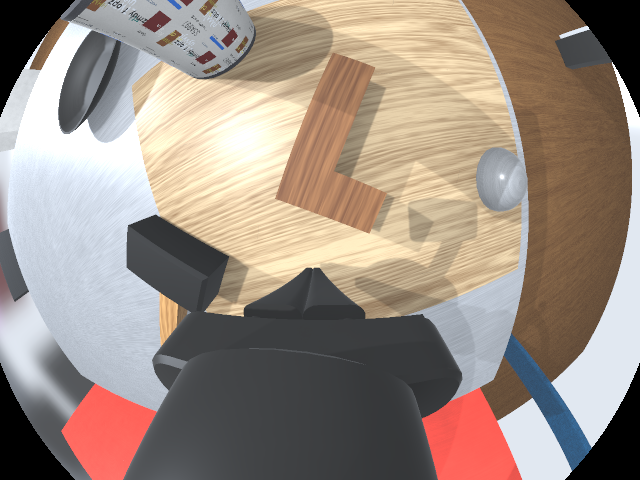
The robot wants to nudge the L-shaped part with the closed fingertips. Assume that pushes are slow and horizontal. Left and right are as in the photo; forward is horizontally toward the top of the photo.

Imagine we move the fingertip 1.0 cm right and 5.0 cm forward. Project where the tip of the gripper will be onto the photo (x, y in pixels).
[329, 197]

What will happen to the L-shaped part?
It slides along with almost no turn.

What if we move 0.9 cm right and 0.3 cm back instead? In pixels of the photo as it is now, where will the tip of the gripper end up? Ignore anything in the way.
[326, 276]

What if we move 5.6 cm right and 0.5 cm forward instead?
[395, 265]

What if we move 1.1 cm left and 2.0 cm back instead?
[297, 296]

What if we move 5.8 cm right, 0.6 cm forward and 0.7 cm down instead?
[396, 261]
